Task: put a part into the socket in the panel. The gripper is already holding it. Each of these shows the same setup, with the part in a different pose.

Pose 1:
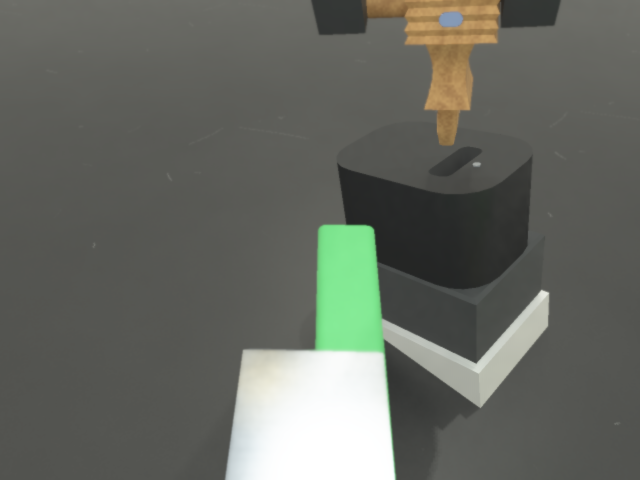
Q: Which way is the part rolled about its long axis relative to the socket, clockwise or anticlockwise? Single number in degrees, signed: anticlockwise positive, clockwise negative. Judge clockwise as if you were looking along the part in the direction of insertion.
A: 29
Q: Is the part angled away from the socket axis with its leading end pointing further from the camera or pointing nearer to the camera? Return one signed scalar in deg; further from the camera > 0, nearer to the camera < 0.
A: 2
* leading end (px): [447, 134]
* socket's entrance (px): [455, 161]
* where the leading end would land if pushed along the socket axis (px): [448, 161]
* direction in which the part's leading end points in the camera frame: [0.09, 0.81, 0.58]

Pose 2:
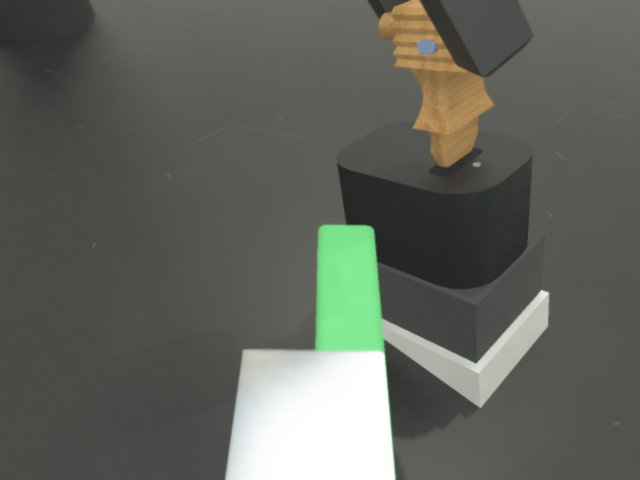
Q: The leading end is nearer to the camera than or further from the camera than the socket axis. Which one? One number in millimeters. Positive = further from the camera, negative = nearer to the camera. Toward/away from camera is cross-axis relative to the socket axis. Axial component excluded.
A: -0.3
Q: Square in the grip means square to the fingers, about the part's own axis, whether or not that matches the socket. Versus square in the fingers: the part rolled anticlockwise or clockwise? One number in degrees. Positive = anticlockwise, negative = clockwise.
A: 30
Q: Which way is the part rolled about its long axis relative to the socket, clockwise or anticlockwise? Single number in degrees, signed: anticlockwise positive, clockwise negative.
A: 0
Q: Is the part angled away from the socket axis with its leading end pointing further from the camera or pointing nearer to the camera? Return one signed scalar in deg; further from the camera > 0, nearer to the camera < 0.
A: 0
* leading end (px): [455, 156]
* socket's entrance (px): [455, 161]
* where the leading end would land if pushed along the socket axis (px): [455, 161]
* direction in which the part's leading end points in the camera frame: [0.15, 0.84, 0.53]

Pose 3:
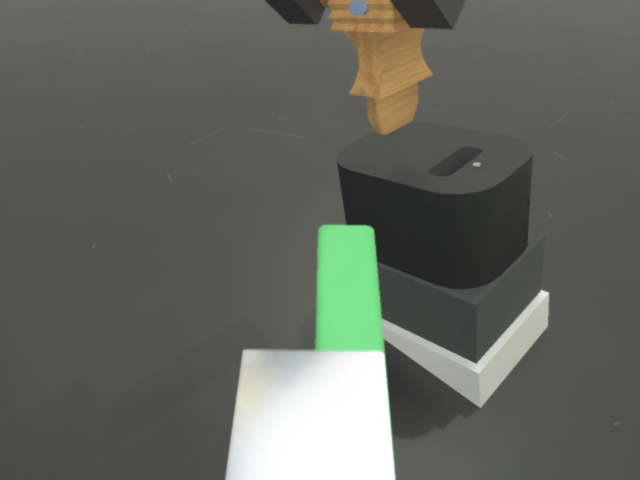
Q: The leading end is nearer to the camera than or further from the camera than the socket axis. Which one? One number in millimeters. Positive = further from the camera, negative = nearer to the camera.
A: 2.1
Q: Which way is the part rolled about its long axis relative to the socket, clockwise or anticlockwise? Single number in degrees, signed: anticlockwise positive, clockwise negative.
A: 0
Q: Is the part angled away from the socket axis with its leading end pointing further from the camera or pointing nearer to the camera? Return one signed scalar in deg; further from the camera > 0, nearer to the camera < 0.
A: -2
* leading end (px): [394, 126]
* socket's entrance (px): [455, 161]
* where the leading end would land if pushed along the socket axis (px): [397, 162]
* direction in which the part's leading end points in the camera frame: [0.13, 0.85, 0.51]

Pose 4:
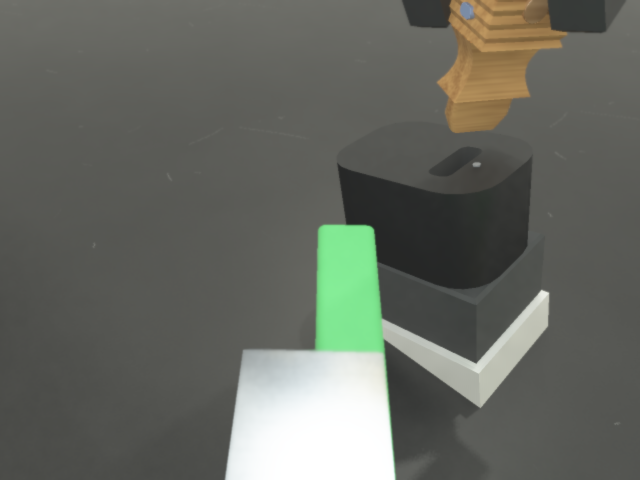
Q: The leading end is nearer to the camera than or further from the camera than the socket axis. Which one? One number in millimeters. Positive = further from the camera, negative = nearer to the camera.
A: 6.7
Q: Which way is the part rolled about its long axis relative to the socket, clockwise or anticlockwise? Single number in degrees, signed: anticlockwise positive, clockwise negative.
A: -31
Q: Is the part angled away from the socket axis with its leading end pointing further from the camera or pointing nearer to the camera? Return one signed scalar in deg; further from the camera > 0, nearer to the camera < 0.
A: 9
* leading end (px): [471, 127]
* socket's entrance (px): [455, 161]
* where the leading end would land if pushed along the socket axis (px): [471, 149]
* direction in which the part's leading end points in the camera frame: [-0.07, 0.72, 0.69]
